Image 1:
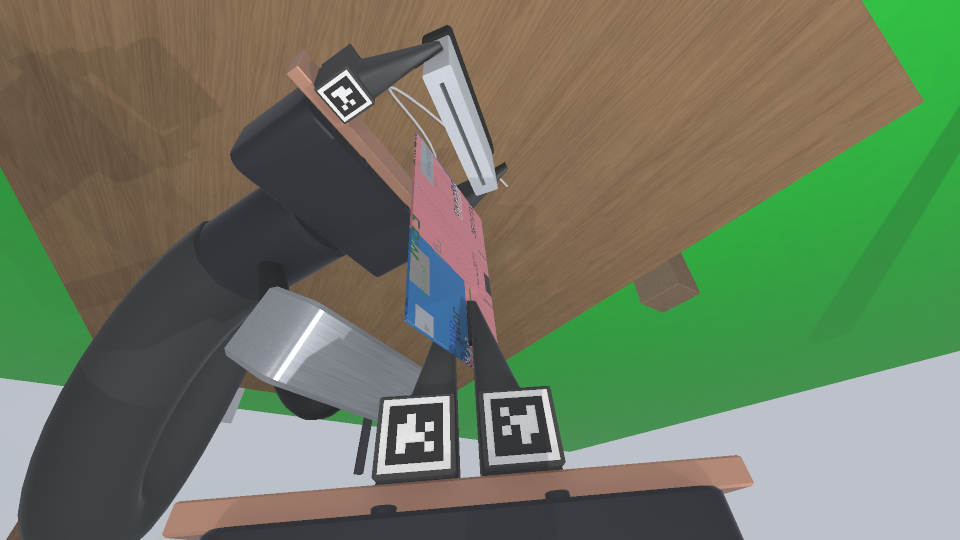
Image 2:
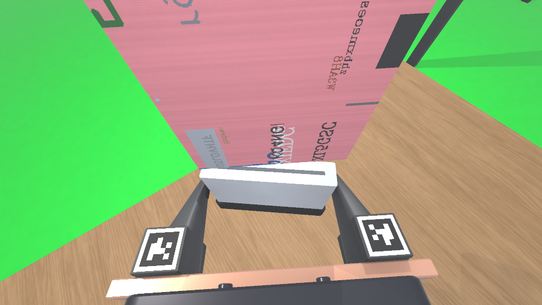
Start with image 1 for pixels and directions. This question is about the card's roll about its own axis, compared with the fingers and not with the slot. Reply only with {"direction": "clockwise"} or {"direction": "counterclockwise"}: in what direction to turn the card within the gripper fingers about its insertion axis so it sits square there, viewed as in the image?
{"direction": "clockwise"}
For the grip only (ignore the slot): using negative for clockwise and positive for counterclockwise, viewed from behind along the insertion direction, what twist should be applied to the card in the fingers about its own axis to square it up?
-29°
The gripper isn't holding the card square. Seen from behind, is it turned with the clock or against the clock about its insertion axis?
It's turned against the clock.
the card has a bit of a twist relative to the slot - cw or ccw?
ccw
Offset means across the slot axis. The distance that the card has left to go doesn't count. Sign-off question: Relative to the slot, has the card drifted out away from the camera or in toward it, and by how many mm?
Out away from the camera, 6.6 mm
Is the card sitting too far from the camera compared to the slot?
Yes
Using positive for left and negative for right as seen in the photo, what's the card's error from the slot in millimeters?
+7.2 mm
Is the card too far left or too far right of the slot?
left
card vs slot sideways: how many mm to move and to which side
7.2 mm, right
